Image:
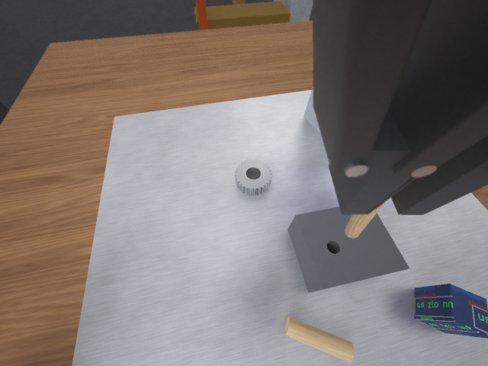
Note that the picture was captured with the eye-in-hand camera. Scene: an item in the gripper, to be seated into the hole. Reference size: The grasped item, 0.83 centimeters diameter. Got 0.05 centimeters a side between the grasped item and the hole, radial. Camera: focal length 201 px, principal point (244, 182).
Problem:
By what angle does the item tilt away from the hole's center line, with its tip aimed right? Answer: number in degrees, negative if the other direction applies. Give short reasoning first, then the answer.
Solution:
Tip at (352, 231)
20 mm back along its center line: (358, 220)
If it were straight, that would be at (369, 219)
The difference has a component of 9.7 px left
At about 1.85 px/mm, that's 9.7 / 1.85 = 5.2 mm
Its back end leans asin(5.2 / 20) = 15° that way, so its tip points right
So: 15

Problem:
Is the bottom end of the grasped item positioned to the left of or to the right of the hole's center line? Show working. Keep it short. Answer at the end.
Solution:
Tip at (352, 231), hole at (333, 247)
Gap along the axis ≈ 26.3 mm
Pushed straight in, it lands at (335, 243)
Its miss has a component of 2.8 px right
Scale that way ≈ 1.37 px/mm
Offset = 2.8 / 1.37 = 2.0 mm
So: Right
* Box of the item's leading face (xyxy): [344, 225, 359, 238]
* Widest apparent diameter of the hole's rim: 15 px
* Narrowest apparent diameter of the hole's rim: 11 px
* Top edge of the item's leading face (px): (350, 225)
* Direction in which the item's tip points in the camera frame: [0.26, 0.49, 0.83]
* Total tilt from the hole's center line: 15°
